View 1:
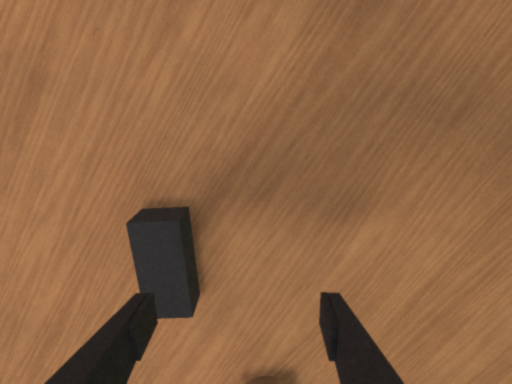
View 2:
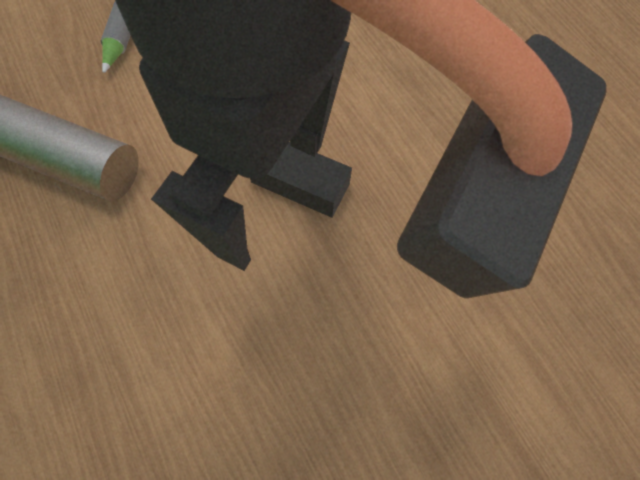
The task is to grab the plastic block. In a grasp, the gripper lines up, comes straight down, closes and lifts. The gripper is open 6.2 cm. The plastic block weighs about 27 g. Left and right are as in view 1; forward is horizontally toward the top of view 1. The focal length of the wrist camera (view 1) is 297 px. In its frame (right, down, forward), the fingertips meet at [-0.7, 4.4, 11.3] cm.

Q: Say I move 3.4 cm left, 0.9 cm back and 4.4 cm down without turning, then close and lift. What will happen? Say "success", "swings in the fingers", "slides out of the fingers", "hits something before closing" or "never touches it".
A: success

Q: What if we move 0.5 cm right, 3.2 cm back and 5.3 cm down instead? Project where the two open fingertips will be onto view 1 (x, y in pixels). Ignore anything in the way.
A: [201, 292] and [307, 291]

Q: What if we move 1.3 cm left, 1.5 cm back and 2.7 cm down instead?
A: [152, 295] and [280, 294]

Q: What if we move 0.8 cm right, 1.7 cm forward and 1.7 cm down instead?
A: [185, 247] and [334, 246]

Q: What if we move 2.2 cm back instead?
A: [161, 354] and [315, 354]

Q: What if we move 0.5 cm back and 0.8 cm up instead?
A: [150, 332] and [322, 332]

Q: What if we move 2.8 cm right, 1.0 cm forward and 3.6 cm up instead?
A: [214, 370] and [460, 370]

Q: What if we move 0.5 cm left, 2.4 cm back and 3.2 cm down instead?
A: [172, 305] and [294, 305]
